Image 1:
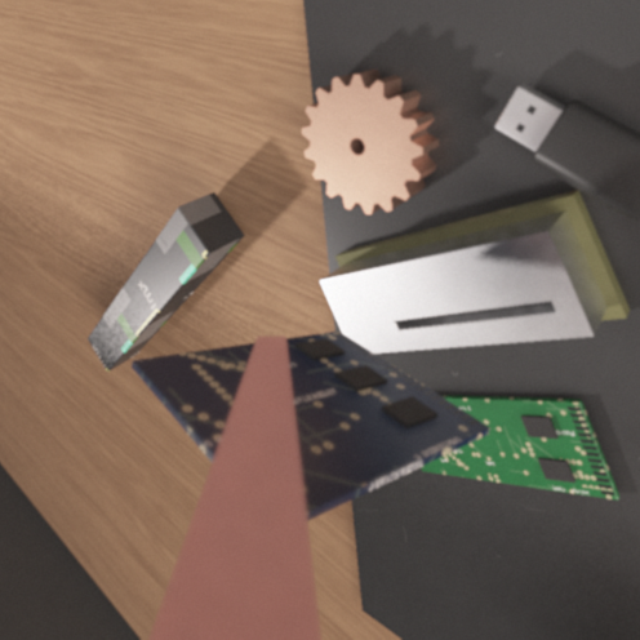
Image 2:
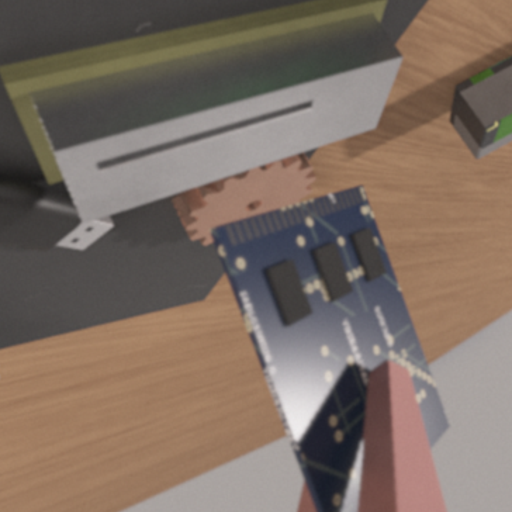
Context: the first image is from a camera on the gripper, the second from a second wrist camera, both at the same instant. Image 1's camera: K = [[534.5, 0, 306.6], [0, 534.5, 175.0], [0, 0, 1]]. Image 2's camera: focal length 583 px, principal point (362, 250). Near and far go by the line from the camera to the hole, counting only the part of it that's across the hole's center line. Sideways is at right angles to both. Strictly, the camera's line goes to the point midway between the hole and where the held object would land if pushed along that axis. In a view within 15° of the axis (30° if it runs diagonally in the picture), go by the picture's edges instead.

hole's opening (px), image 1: (465, 317)
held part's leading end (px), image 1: (404, 375)
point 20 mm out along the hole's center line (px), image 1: (432, 356)
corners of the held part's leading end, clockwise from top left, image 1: (340, 331), (489, 426), (487, 433), (339, 336)
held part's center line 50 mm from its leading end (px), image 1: (244, 418)
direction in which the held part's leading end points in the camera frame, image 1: [0.72, 0.10, 0.69]
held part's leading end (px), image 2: (297, 203)
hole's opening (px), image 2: (213, 133)
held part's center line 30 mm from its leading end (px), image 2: (348, 341)
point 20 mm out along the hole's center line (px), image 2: (254, 208)
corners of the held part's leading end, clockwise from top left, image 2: (210, 228), (216, 226), (361, 184), (356, 186)
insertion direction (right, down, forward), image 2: [-0.49, -0.82, 0.29]
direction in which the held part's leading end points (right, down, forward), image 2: [-0.34, -0.94, -0.06]
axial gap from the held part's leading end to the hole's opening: 23.5 mm
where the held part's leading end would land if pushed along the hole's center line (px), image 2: (247, 115)
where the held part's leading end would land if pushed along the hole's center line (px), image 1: (446, 329)
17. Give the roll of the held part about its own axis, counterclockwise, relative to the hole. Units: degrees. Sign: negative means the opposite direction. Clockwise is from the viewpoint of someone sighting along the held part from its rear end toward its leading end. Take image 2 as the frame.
-30.8
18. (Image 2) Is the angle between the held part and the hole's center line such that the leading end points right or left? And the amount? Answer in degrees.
right, 8.6 deg
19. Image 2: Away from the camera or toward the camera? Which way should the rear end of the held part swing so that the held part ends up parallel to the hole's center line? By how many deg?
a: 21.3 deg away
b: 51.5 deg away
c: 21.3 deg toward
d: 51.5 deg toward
c
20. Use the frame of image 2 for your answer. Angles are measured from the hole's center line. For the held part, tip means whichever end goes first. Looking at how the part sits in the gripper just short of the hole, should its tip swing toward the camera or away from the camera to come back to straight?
Its tip should swing 21.3° away from the camera.
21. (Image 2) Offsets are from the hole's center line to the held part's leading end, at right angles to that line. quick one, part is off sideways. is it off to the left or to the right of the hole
to the right
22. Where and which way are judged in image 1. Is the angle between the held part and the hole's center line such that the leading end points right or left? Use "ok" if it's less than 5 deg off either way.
right
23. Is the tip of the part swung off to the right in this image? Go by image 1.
Yes.
